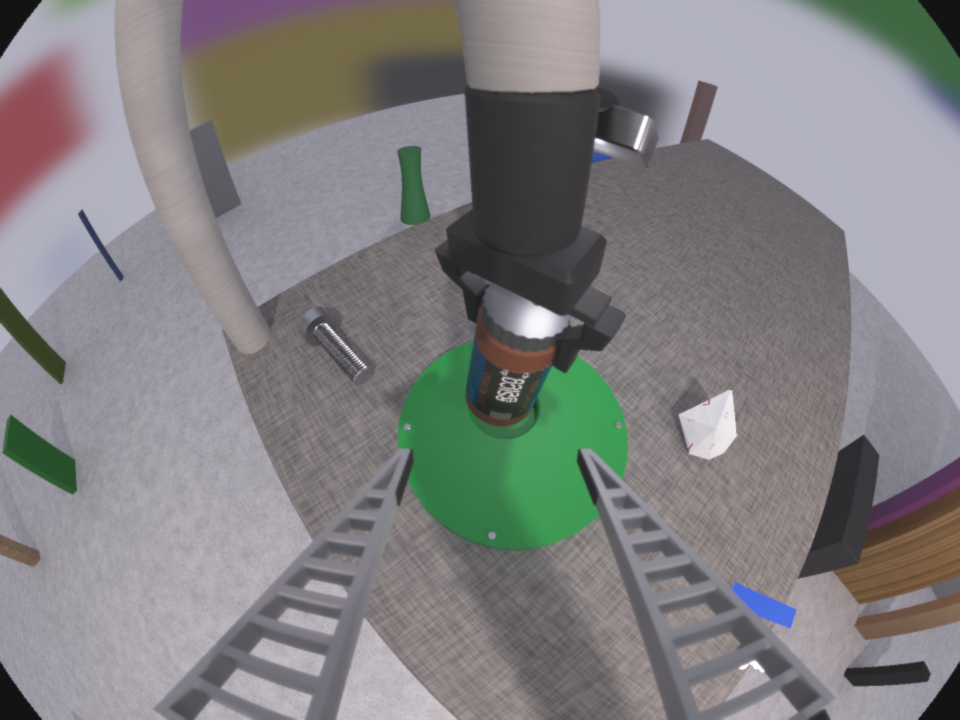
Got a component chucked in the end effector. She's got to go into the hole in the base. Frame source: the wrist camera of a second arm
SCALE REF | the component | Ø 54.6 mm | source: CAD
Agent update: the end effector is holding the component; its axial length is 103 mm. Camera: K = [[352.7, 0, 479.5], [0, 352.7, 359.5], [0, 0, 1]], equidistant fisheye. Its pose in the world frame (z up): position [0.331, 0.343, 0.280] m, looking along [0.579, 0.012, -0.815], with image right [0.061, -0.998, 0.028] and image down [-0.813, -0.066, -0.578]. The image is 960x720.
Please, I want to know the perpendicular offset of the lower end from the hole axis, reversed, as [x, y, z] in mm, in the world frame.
[-0.1, -5.4, 0.0]
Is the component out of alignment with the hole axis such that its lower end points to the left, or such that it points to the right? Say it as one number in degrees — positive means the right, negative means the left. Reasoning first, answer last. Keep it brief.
Lower end at (499, 396)
50 mm back along its center line: (510, 359)
If it were straight, that would be at (504, 360)
The difference has a component of 6.1 px to the right
At about 1.46 px/mm, that's 6.1 / 1.46 = 4.2 mm
Its top leans asin(4.2 / 50) = 5° that way, so its lower end points to the left
Final answer: -5
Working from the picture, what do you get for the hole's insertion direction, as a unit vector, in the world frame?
[0.00, 0.00, -1.00]
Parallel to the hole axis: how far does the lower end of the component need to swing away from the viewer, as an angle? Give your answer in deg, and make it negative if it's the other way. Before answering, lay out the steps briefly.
If it were straight, the component would be seen about 30° from end-on
It's seen about 32° from end-on
Its top leans 32 - 30 = 2° away from the viewer, so its lower end points toward the viewer
Final answer: +2
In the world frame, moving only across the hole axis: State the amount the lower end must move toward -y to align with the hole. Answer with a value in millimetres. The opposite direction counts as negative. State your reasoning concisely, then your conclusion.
Move to the right ≈ 5.3 mm, along [-0.12, -0.99, 0.00]
Move away from the viewer ≈ 0.5 mm, along [0.99, -0.12, 0.00]
y: 5.3 × -0.99 + 0.5 × -0.12 = -5.3 mm
Final answer: +5.3
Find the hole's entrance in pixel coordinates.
(504, 405)
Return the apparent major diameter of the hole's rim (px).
68
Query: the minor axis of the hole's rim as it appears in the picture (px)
59
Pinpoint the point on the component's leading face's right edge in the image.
(529, 403)
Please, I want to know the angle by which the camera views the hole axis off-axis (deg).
28
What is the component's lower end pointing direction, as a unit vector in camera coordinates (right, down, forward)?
[-0.12, 0.60, 0.79]
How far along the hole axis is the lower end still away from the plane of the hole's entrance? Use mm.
13.6 mm
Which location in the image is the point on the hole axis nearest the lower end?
(505, 397)
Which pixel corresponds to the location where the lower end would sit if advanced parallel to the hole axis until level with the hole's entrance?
(497, 404)
